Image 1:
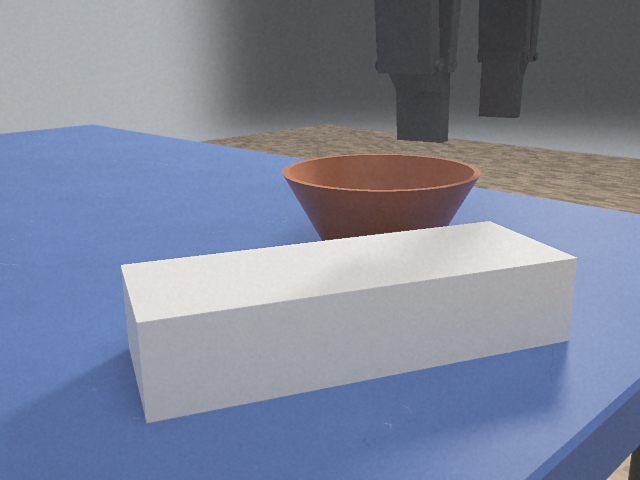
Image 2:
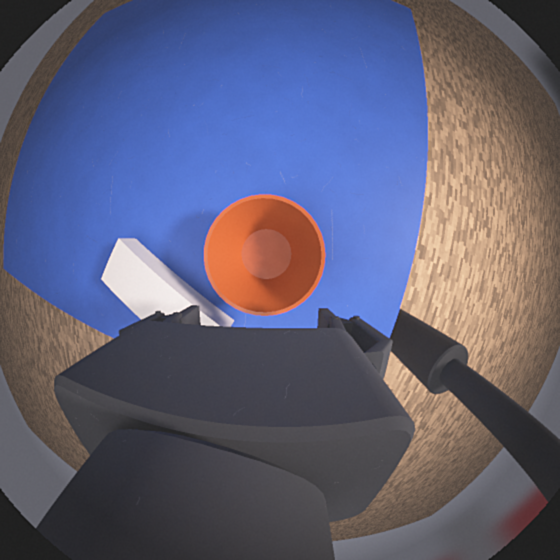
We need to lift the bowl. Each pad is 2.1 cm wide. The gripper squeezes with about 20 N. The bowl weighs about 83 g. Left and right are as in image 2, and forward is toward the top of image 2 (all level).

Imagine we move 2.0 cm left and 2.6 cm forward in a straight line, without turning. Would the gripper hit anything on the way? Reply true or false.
false
